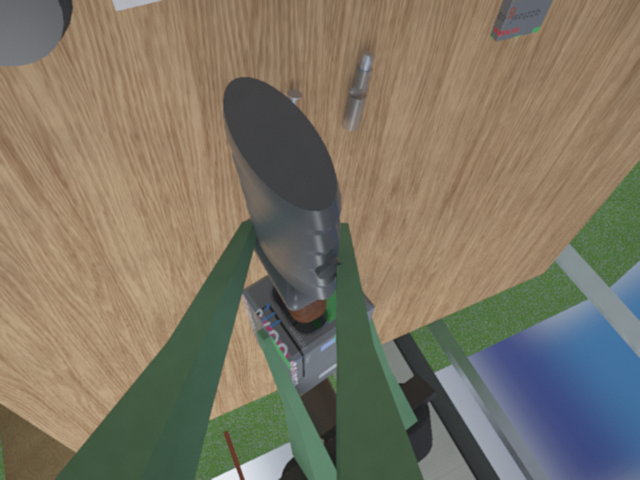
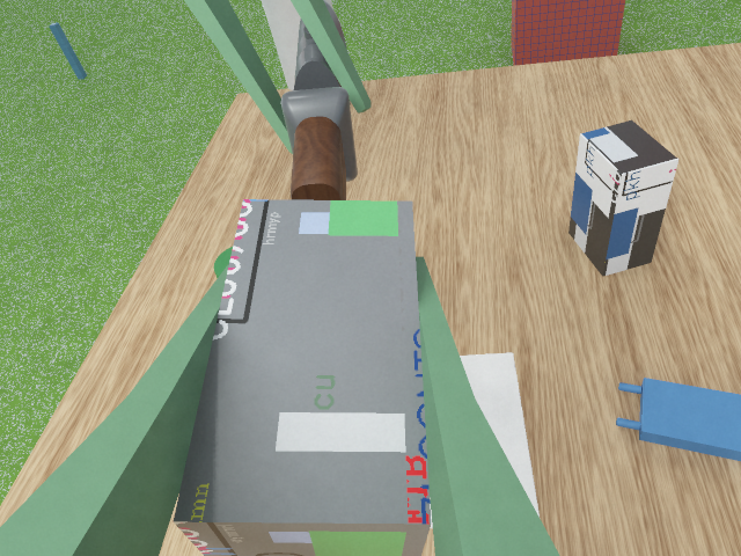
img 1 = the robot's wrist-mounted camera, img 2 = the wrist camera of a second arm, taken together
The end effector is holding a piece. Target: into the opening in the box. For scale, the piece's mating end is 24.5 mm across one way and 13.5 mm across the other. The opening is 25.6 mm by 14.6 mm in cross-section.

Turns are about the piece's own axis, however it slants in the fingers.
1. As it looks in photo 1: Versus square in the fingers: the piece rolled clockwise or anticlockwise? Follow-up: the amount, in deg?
anticlockwise, 32 degrees

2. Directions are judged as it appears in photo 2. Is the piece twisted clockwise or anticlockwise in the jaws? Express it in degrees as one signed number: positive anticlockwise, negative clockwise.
-32

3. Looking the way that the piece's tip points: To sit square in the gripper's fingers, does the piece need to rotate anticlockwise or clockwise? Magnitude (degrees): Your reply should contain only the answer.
clockwise, 32 degrees
